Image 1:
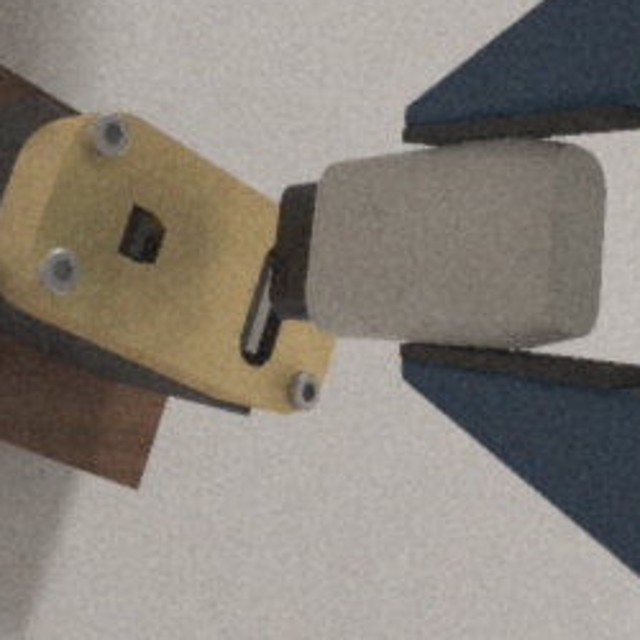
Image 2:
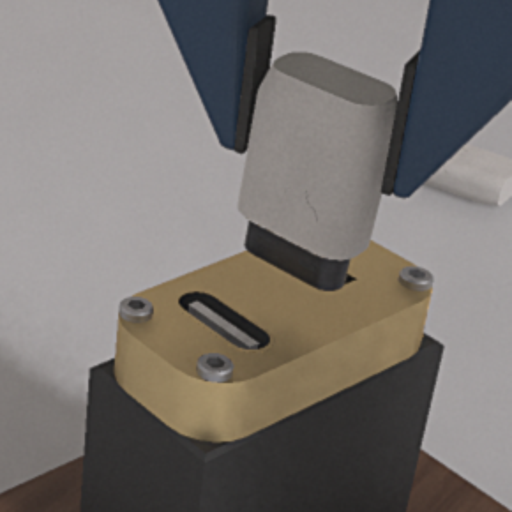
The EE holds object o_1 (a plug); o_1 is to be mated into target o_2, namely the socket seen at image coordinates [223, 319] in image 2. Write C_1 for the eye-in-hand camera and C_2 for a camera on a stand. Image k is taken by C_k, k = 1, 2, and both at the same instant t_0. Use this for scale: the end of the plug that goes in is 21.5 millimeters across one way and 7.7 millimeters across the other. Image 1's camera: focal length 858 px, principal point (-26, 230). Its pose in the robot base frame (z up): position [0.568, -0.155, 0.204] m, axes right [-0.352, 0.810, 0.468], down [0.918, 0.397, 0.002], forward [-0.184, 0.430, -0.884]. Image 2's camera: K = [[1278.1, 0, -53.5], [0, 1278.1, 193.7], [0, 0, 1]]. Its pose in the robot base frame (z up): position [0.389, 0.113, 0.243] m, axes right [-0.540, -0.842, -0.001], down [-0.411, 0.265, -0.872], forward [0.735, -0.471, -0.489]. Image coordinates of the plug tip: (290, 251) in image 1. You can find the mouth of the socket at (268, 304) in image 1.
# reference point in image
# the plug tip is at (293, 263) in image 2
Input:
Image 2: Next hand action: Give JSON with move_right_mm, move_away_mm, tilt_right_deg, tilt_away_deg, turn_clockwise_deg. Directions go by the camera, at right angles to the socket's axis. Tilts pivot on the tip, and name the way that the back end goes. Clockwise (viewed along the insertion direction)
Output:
{"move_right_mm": -11.7, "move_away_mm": -5.0, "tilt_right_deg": -3, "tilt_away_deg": 3, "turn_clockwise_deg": 10}
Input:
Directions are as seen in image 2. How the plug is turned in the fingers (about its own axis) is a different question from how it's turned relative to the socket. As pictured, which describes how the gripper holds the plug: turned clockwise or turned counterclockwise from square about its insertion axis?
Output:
It's held turned clockwise from square.
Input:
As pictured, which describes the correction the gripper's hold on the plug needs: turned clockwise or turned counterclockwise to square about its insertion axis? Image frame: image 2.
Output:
It needs to be turned counterclockwise.
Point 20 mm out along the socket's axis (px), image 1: (370, 315)
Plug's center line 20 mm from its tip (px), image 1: (410, 246)
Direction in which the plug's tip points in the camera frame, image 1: [-0.49, 0.06, 0.87]
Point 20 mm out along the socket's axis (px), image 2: (234, 233)
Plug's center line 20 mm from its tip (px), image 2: (312, 176)
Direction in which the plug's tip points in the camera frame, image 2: [-0.03, 0.84, 0.54]
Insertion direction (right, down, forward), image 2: [0.00, 0.87, 0.49]
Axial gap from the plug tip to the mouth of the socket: 12 mm
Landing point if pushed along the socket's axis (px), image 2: (285, 315)
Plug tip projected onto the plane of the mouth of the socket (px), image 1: (233, 249)
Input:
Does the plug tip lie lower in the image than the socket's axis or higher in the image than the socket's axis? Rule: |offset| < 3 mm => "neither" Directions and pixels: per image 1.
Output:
Higher
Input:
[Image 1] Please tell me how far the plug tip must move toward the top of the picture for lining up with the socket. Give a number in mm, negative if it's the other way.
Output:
-9
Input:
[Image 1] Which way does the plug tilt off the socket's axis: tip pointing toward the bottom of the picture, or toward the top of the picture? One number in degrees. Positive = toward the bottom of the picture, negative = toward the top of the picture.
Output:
+3
